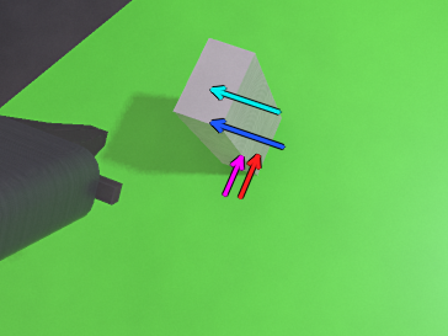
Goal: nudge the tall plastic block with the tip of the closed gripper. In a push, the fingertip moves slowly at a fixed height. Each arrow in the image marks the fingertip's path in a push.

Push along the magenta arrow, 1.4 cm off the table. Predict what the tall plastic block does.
It slides along with almost no turn.
